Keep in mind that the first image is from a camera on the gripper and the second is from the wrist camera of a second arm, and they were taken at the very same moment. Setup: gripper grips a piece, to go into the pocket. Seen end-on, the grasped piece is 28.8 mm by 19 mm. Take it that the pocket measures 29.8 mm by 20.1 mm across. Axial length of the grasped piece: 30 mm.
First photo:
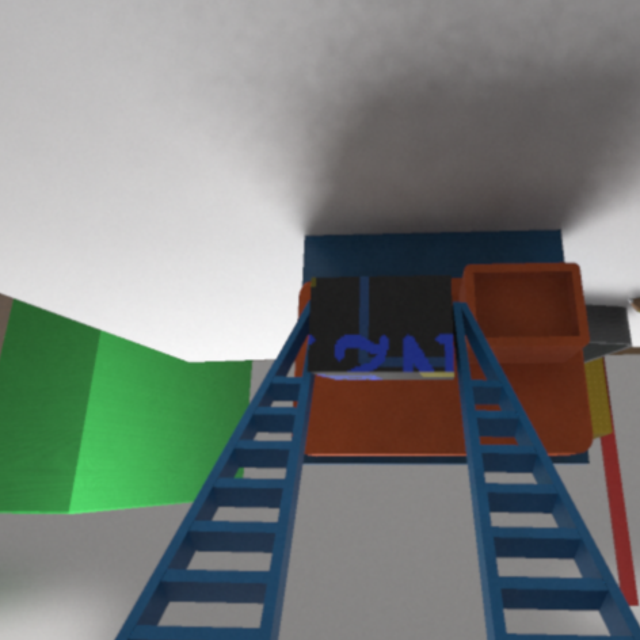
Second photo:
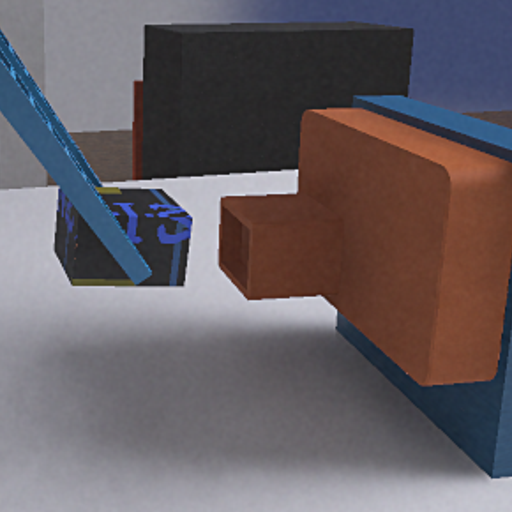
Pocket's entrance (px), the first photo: (525, 303)
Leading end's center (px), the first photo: (394, 339)
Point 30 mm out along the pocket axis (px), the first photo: (544, 272)
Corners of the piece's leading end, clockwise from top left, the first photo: (337, 302), (451, 300), (453, 379), (335, 379)
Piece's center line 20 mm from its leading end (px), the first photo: (385, 329)
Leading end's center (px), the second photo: (172, 236)
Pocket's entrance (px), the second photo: (234, 246)
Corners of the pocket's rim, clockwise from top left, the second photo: (222, 205), (249, 229), (247, 291), (220, 261)
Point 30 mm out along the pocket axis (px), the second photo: (144, 251)
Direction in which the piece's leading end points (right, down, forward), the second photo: [0.97, 0.03, 0.26]
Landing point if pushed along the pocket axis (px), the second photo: (277, 230)
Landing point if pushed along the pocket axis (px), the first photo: (398, 361)
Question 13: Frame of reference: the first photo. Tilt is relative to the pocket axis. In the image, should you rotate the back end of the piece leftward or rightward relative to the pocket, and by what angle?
Rightward, 3°
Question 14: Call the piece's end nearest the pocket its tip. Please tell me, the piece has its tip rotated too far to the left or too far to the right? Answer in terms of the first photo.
Too far to the right.
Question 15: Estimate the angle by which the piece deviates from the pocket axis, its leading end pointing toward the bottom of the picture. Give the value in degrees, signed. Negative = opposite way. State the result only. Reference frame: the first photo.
-5
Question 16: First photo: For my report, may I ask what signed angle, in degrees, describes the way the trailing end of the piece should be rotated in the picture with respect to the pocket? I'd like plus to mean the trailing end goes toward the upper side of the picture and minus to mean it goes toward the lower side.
+5°
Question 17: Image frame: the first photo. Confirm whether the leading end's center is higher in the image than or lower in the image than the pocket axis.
Lower
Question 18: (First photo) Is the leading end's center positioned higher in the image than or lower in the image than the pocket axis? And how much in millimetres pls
Lower, 17 mm
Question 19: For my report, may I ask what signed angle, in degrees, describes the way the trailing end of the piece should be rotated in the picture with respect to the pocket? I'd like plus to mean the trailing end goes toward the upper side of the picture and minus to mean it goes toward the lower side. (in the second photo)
-4°
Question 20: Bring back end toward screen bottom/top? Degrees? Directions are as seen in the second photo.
Toward screen bottom, 4°
